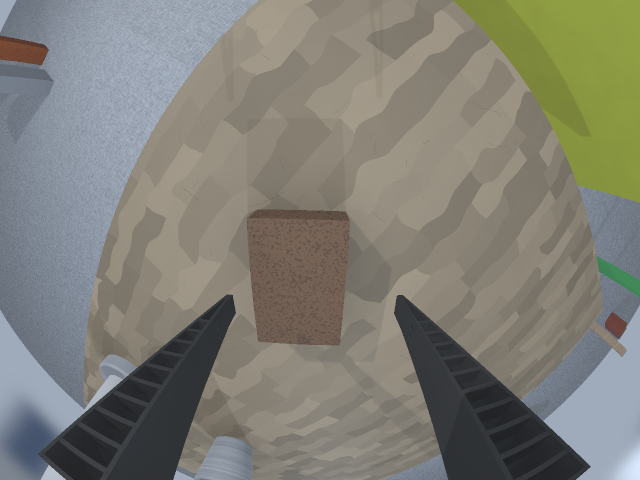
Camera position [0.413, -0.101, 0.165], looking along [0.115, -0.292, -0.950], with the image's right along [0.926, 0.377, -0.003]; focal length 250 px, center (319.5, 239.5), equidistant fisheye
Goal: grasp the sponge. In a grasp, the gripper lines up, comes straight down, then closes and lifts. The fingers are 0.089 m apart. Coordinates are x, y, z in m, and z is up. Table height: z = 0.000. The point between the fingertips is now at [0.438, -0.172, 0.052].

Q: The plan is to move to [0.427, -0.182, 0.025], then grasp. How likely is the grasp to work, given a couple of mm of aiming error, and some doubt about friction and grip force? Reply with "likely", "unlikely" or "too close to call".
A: too close to call

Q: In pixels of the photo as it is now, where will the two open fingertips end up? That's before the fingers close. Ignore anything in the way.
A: [227, 287] and [362, 289]

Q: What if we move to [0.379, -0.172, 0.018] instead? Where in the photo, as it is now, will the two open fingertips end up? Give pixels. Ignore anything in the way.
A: [175, 245] and [298, 245]

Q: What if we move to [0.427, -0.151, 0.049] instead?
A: [227, 263] and [396, 264]

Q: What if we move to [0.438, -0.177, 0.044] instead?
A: [236, 302] and [387, 303]
